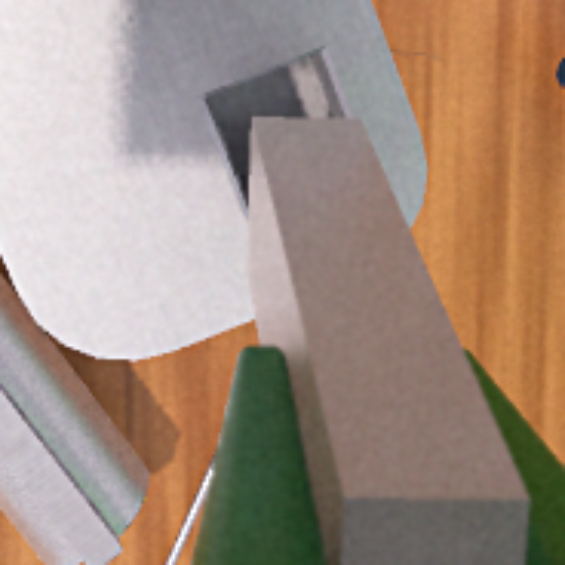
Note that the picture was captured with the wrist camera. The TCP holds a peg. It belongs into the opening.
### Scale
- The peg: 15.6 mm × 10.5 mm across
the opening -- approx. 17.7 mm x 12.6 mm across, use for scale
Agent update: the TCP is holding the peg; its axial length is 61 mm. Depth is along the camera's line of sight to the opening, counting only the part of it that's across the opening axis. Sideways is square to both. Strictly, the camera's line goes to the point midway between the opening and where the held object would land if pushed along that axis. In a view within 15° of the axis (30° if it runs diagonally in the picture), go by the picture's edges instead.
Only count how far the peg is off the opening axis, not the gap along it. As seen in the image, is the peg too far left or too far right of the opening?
Too far left
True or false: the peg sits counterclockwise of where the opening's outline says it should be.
False.
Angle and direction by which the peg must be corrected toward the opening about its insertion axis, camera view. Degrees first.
22° counterclockwise
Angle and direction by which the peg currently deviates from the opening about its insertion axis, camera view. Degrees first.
22° clockwise
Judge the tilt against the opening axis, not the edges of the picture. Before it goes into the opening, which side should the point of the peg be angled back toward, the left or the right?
It should be angled back toward the left.
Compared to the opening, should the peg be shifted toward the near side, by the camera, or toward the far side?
Toward the near side, 1 mm.
